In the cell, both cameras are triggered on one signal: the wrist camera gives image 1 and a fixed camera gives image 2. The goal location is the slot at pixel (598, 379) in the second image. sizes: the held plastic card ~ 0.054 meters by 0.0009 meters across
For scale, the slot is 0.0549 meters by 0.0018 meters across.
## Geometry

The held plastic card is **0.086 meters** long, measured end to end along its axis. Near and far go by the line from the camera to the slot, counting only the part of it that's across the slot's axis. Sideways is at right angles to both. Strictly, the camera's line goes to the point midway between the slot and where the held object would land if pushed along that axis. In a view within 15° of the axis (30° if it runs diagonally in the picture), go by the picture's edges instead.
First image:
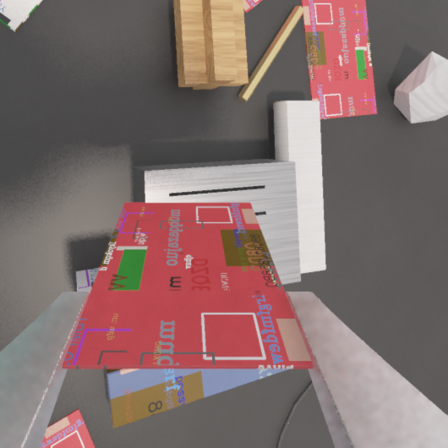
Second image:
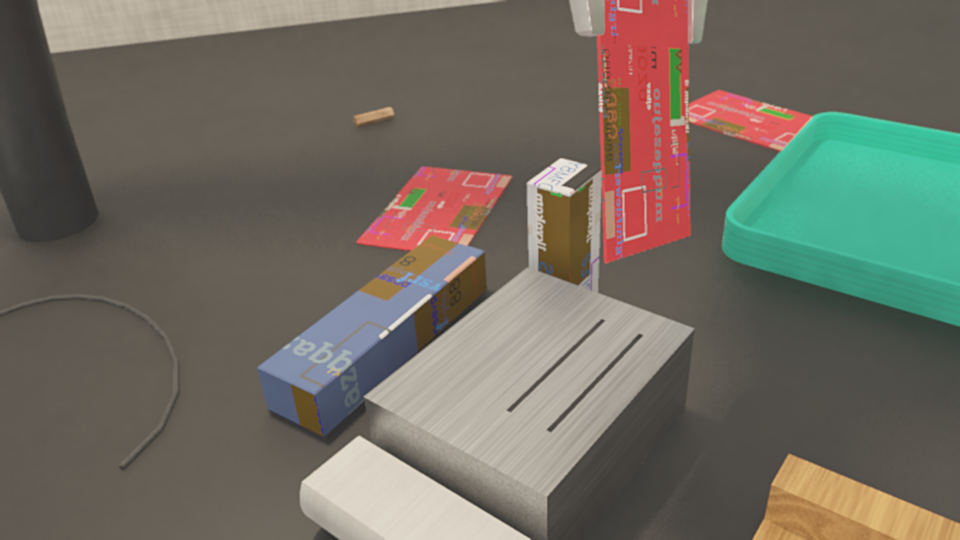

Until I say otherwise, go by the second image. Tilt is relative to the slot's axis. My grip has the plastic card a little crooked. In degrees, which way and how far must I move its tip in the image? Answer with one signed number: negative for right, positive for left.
5°
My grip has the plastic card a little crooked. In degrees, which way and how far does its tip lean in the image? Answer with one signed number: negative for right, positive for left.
-5°
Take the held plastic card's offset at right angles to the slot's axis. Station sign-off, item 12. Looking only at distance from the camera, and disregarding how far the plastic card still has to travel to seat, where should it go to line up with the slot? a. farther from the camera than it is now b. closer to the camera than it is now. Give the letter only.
b
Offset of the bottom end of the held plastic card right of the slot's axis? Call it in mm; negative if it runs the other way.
13.7
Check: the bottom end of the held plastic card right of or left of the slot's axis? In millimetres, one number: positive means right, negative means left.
13.7
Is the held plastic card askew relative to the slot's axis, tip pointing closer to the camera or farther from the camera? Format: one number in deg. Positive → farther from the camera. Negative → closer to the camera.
-22
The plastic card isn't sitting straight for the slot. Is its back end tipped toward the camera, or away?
Away
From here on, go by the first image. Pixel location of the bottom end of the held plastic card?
(187, 203)
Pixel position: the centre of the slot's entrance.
(218, 190)
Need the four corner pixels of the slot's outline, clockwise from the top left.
(170, 193), (263, 185), (264, 188), (170, 196)
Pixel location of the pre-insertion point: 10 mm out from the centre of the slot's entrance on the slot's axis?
(226, 193)
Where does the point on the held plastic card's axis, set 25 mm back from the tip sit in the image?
(187, 231)
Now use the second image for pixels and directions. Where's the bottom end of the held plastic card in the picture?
(650, 248)
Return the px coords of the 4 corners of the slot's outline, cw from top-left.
(638, 334), (643, 335), (552, 431), (546, 429)
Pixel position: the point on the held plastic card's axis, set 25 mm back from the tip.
(649, 166)
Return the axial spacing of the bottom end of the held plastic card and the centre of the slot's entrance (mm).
33.4
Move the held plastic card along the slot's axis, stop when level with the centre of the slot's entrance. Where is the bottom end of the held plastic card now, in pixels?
(644, 334)
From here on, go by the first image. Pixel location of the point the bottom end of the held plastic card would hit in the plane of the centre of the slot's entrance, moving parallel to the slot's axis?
(168, 193)
